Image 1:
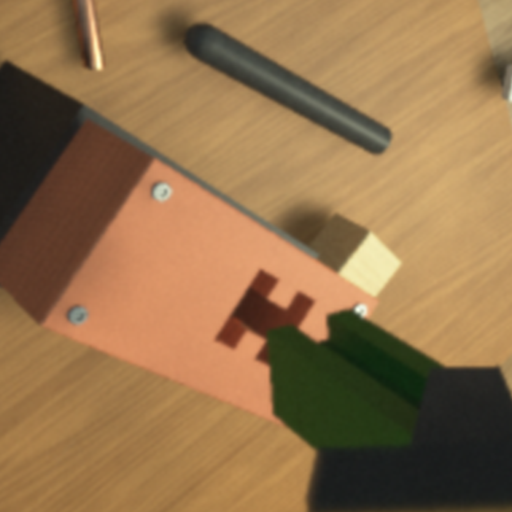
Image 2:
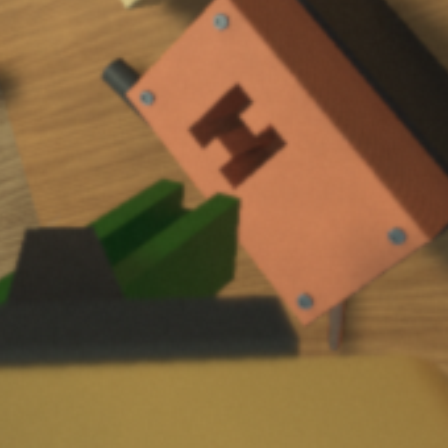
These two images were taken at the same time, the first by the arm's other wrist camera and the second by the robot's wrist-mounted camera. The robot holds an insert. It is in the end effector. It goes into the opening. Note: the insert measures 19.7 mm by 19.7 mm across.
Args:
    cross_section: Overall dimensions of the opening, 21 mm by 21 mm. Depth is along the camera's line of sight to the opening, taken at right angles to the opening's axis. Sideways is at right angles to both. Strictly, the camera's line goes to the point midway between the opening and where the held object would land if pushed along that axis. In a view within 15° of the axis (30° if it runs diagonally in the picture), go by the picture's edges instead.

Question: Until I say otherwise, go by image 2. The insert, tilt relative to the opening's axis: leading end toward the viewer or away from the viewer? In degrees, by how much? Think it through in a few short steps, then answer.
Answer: If it were straight, the insert would be seen about 34° from end-on
It's seen about 34° from end-on
Its tail end leans 34 - 34 = 0°
Final answer: 0°

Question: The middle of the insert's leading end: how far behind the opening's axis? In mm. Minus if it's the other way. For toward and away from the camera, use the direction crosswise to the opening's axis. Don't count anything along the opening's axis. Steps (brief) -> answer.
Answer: Image 2: leading end at x=199, y=226, opening at x=235, y=136
Image 1: leading end at x=309, y=359, opening at x=266, y=319
Let g be the gap along the axis, d the offset away from image 2's camera, and s the offset downward in image 2
s ≈ 15.9 mm
In image 2 it looks 15.5 mm out along the axis: 0.49 g + 0.87 d - 0.06 s = 15.5
In image 1 it looks 12.3 mm out along the axis: 0.63 g + 0.1 d - 0.77 s = 12.3
Solving: g = 39.5 mm, d = -3.3 mm
Final answer: -3.3

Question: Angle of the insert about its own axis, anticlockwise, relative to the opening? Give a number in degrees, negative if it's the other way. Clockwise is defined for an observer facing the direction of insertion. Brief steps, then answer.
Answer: Across its leading end, its midline runs from x=165, y=216 to x=236, y=236
Matched to the opening, that would run from x=174, y=196 to x=225, y=257
So it's rolled about 40° anticlockwise
Final answer: +40
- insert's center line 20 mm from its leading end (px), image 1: x=359, y=394
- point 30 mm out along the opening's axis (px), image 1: x=332, y=366
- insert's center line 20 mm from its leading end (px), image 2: x=157, y=259
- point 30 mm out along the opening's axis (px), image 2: x=178, y=161
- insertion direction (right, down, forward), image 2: [0.57, -0.19, 0.80]
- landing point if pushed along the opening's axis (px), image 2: x=273, y=185
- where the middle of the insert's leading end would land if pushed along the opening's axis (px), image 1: x=220, y=294

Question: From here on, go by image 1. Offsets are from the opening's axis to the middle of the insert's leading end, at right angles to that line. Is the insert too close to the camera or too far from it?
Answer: Too close
